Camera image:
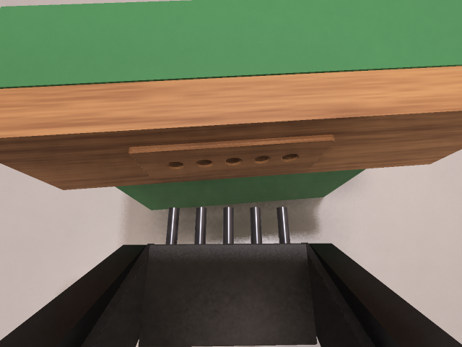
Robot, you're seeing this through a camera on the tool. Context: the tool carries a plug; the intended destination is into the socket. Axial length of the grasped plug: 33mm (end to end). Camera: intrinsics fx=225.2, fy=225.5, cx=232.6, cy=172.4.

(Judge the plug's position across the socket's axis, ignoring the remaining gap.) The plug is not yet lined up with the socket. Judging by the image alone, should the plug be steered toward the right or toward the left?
Toward the right
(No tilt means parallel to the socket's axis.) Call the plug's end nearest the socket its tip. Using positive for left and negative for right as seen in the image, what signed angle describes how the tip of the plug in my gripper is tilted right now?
-4°
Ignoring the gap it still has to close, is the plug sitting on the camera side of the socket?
No
